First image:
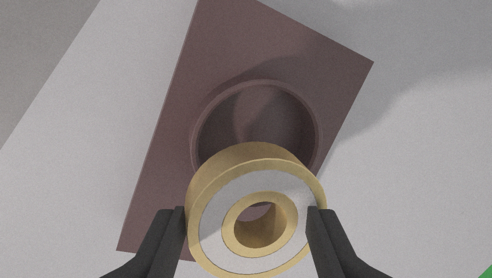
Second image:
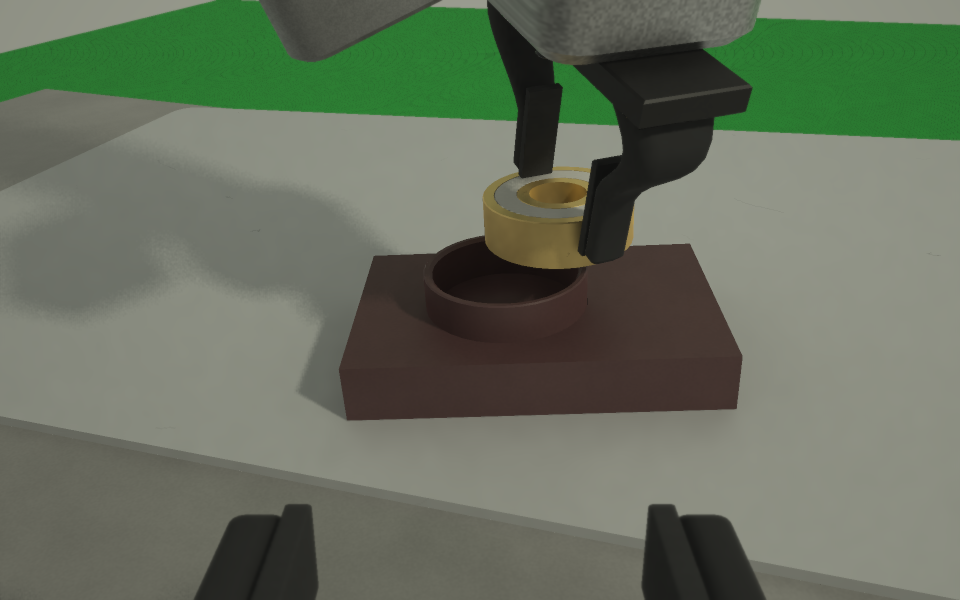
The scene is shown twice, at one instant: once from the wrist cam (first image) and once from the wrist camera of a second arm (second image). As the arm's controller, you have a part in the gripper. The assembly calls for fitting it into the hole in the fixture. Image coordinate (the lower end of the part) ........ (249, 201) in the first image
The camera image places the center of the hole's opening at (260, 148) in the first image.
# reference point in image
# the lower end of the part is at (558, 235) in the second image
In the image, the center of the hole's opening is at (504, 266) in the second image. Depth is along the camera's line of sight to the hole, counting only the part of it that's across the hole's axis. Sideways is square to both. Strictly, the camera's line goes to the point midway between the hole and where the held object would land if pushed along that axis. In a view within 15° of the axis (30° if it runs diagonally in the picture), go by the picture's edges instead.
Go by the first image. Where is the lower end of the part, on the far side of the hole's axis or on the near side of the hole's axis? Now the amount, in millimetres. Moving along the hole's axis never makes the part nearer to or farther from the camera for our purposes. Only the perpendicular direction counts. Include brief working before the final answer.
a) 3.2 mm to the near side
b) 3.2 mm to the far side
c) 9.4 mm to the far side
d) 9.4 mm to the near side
The first image: leading end at (249, 201), hole at (260, 148)
The second image: leading end at (558, 235), hole at (504, 266)
Let g be the gap along the axis, d the offset away from the first image's camera, and s the offset to the right in the first image
s ≈ -11.4 mm
In the first image it looks 11.0 mm out along the axis: 0.47 g + 0.88 d + 0.12 s = 11.0
In the second image it looks 7.7 mm out along the axis: 0.9 g + 0.34 d + 0.29 s = 7.7
Solving: g = 8.7 mm, d = 9.4 mm
Answer: c
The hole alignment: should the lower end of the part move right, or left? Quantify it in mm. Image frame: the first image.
11.4 mm right
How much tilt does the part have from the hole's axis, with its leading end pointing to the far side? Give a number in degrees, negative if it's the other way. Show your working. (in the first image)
If it were straight, the part would be seen about 36° from end-on
It's seen about 36° from end-on
Its tail end leans 36 - 36 = 0°
Answer: 0
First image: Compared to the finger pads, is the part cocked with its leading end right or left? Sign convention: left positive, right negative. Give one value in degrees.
14
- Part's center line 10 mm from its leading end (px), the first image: (258, 220)
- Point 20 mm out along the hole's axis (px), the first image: (281, 176)
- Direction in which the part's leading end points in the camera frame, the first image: [-0.23, -0.33, 0.91]
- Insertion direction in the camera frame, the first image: [-0.24, -0.34, 0.91]
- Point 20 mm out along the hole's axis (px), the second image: (501, 198)
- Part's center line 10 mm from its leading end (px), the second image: (558, 201)
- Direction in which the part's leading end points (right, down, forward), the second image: [0.06, 0.87, 0.48]
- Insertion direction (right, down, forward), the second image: [0.05, 0.88, 0.48]
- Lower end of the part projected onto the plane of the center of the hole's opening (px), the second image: (558, 264)
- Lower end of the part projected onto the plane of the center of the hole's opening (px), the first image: (243, 187)
